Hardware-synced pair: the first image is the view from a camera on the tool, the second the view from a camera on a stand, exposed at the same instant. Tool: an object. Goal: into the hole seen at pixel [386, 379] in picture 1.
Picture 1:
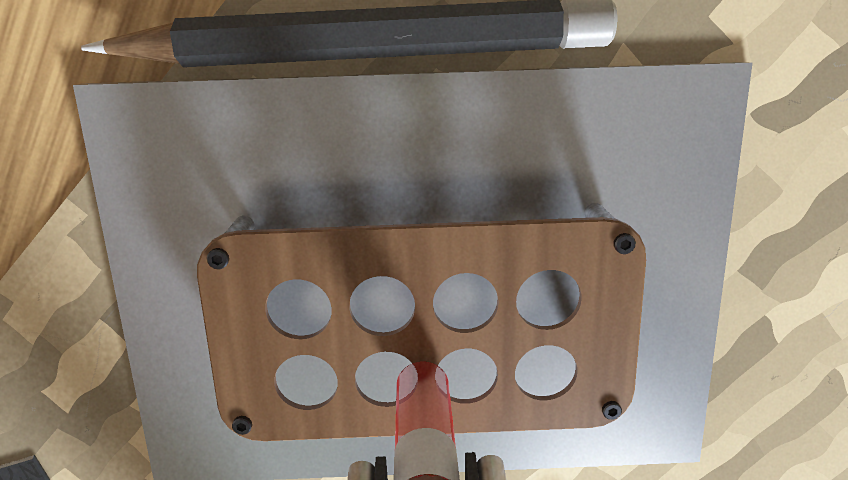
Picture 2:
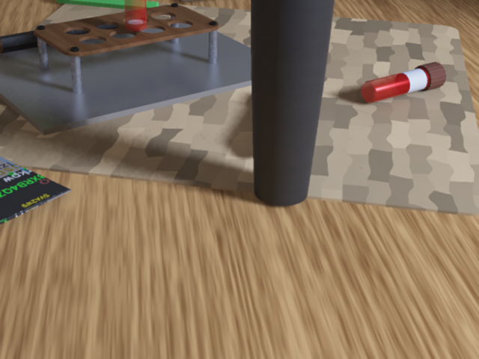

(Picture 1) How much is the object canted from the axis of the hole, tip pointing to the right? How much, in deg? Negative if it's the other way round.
0
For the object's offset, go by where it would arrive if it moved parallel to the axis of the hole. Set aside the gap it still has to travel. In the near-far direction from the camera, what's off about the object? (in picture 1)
It's too near the camera.
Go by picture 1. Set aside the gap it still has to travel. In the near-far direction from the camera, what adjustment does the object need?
Move it farther from the camera.
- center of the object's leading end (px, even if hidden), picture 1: [422, 382]
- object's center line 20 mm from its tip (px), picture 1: [424, 435]
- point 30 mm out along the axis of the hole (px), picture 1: [381, 463]
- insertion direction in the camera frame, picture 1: [-0.02, -0.33, 0.94]
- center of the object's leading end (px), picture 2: [136, 28]
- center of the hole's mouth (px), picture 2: [123, 34]
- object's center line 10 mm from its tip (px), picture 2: [135, 10]
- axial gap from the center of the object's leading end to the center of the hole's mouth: 2.1 mm
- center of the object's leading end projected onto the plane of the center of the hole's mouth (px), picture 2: [136, 31]
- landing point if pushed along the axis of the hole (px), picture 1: [422, 377]
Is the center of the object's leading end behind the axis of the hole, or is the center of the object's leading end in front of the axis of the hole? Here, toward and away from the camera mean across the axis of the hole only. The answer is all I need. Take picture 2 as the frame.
behind
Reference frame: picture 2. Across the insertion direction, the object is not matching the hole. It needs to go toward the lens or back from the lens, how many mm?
Toward the lens, 4.3 mm.
